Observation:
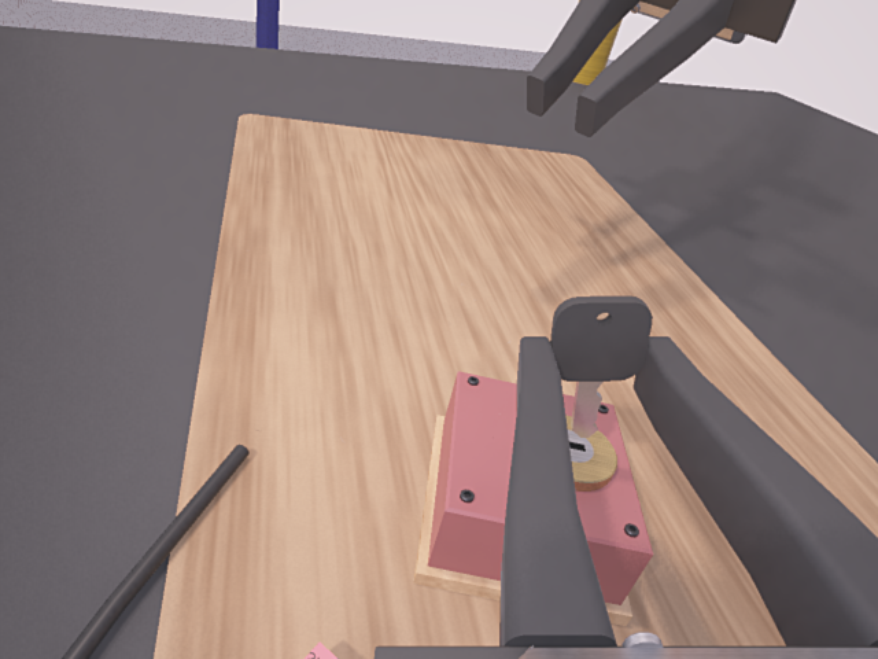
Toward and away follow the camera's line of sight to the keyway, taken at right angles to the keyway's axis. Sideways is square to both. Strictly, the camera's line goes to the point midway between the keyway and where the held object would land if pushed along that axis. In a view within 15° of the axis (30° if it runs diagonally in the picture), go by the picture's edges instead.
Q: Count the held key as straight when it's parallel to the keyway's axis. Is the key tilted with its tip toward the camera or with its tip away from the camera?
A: It's tilted 6° with its tip away from the camera.

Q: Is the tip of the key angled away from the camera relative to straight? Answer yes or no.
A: yes

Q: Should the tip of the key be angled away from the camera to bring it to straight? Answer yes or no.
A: no

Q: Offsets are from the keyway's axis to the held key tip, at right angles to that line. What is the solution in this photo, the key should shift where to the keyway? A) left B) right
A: A

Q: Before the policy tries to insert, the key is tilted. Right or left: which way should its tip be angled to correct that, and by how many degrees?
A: Left, 11 degrees
